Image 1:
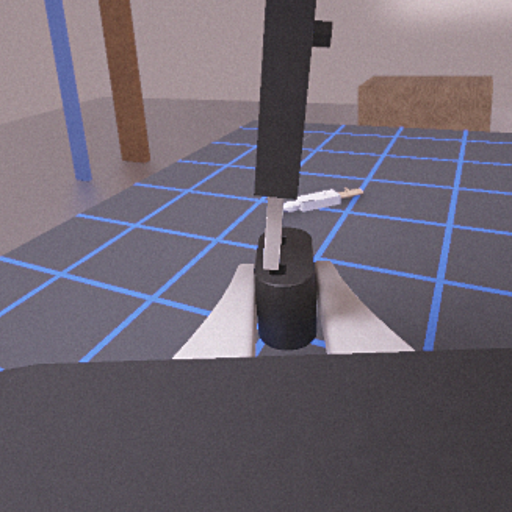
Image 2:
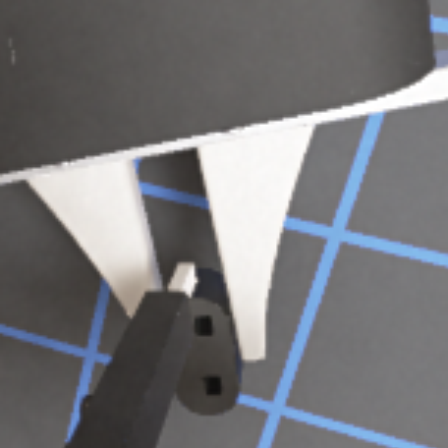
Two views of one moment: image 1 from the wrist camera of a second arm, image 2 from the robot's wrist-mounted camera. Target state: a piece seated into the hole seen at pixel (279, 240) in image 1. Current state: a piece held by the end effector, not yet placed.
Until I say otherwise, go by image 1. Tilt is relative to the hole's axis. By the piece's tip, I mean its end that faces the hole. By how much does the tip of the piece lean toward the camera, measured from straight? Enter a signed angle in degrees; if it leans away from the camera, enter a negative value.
6°
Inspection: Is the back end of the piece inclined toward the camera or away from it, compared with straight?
The back end is inclined 6° away from the camera.
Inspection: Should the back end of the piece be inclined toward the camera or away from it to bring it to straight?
The back end should be inclined 6° toward the camera.
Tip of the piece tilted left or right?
Left
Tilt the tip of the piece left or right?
Right
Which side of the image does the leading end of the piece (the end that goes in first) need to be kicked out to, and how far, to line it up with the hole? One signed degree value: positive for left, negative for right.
-8°
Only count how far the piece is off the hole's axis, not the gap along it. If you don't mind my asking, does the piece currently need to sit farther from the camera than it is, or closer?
farther
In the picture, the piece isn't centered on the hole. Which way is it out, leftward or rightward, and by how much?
Leftward, 2.2 mm
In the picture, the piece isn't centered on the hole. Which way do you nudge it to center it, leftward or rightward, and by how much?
Rightward, 2.2 mm
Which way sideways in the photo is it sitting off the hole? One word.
left
